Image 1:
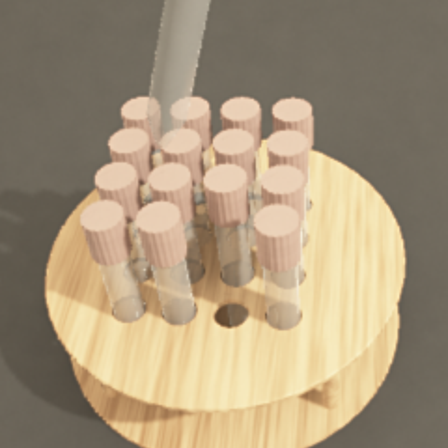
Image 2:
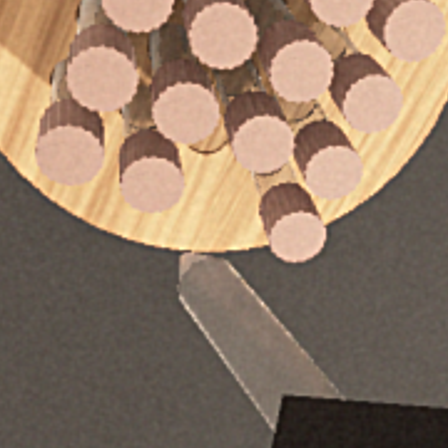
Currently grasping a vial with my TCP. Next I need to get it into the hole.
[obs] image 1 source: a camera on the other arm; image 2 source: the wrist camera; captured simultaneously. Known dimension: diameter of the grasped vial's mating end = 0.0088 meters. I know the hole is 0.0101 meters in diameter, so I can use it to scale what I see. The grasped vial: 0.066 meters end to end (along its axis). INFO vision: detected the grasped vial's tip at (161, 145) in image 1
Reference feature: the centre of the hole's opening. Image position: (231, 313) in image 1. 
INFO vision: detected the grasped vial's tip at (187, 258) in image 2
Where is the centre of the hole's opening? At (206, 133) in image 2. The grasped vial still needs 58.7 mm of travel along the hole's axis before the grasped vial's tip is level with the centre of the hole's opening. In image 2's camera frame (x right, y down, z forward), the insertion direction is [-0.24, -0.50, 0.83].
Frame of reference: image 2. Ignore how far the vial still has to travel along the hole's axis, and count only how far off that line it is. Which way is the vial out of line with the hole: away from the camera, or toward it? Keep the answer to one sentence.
It is out of line toward the camera.

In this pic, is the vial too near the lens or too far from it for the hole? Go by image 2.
Too near

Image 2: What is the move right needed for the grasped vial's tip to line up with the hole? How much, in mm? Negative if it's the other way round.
8.2

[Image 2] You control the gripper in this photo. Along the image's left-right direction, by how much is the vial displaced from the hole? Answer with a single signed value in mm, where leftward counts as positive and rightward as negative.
+8.2 mm

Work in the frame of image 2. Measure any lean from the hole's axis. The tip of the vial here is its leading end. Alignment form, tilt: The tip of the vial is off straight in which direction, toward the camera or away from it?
The tip is off straight by 2.2° toward the camera.

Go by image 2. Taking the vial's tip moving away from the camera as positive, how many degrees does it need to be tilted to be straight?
2.2°

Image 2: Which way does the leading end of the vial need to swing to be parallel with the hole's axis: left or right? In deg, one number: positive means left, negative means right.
-16.2

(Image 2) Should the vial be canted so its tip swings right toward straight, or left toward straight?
Right
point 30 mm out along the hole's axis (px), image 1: (219, 237)
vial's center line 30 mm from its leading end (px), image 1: (182, 24)
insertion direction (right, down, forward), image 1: [-0.01, 0.67, 0.74]
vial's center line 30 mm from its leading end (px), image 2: (275, 371)
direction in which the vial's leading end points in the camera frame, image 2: [-0.50, -0.45, 0.74]
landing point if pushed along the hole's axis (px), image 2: (163, 114)
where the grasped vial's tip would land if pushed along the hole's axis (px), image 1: (194, 311)
